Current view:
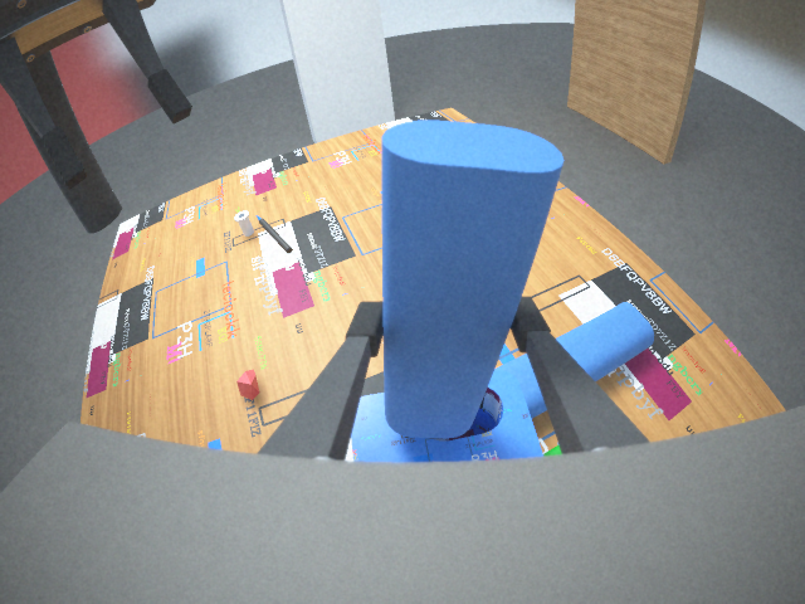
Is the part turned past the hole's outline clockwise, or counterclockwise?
clockwise
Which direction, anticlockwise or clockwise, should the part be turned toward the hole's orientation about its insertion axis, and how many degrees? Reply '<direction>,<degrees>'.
anticlockwise,10
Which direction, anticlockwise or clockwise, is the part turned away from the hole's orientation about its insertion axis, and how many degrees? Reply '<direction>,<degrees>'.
clockwise,10
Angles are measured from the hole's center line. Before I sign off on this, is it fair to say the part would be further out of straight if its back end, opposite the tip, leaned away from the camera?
Yes
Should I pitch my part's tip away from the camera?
Yes.
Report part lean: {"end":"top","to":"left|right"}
{"end":"top","to":"right"}
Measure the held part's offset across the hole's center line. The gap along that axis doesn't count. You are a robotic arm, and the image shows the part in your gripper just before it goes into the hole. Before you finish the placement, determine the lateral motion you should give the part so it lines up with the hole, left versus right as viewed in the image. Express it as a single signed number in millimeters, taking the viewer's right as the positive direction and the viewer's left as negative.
+15 mm
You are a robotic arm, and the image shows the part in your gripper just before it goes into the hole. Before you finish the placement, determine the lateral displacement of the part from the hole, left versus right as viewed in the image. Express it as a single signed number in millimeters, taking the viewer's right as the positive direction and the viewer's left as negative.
-15 mm
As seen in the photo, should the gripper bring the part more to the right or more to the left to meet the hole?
It should bring it more to the right.
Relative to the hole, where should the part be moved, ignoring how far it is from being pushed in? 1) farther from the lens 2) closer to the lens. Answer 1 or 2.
1
